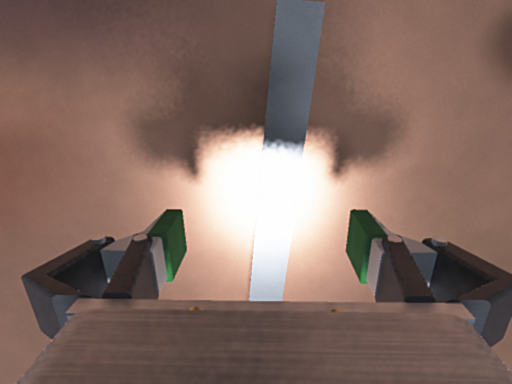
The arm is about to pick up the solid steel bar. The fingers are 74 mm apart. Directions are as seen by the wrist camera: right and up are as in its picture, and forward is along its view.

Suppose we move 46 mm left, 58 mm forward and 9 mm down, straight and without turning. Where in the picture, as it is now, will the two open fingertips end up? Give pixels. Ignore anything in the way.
(138, 232) and (249, 233)

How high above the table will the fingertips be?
1 mm

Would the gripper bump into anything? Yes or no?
Yes

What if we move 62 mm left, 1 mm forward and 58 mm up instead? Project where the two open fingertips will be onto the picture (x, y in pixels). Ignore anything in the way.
(51, 106) and (209, 104)

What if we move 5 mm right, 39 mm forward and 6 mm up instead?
(210, 211) and (335, 211)
